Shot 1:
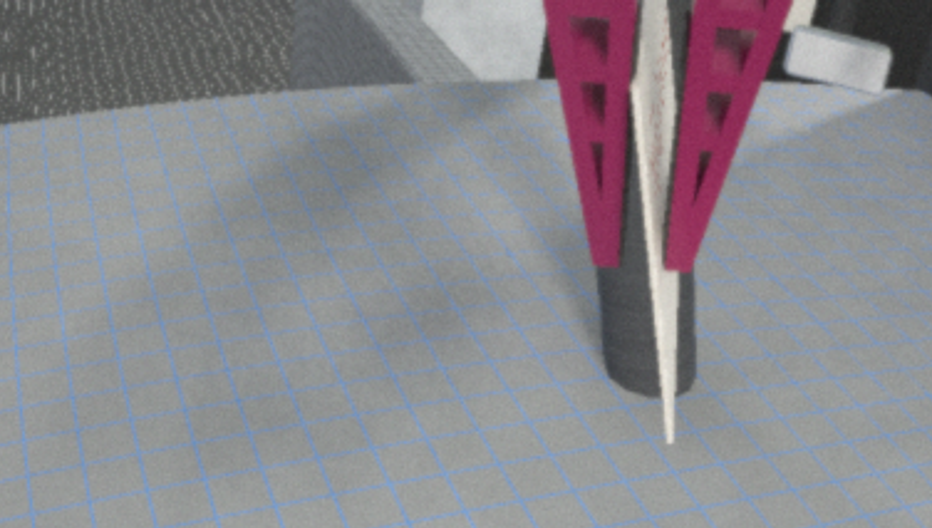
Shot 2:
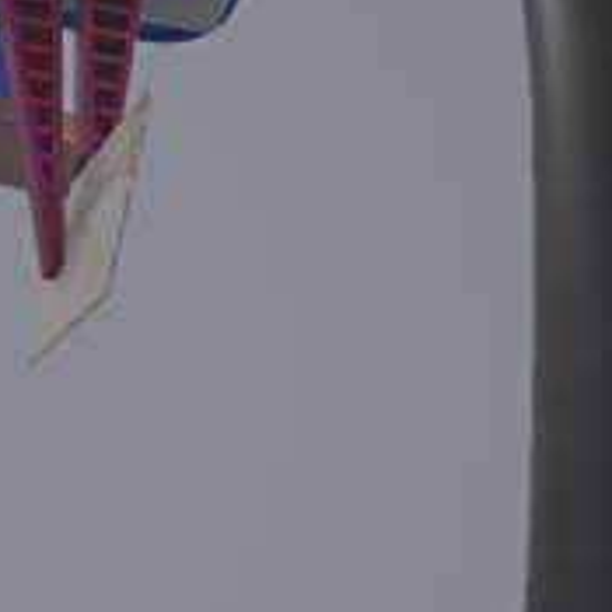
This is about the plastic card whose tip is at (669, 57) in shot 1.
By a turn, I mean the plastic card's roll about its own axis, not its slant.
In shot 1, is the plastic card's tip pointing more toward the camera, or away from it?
Away

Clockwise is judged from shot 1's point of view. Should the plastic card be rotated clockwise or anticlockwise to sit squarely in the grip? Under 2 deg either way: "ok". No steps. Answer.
Clockwise

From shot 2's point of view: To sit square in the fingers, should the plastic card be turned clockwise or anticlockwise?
Anticlockwise

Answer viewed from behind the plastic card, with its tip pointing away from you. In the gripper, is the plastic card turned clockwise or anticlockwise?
Anticlockwise

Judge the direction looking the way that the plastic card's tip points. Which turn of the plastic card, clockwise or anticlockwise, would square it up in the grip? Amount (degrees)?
Clockwise, 9 deg
